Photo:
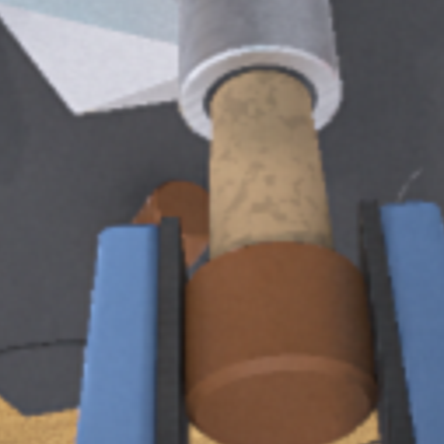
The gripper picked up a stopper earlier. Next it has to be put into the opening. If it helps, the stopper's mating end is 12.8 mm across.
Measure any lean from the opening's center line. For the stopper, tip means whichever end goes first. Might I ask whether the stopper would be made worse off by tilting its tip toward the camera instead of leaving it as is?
No
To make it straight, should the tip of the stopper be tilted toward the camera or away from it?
The tip should be tilted 5° toward the camera.
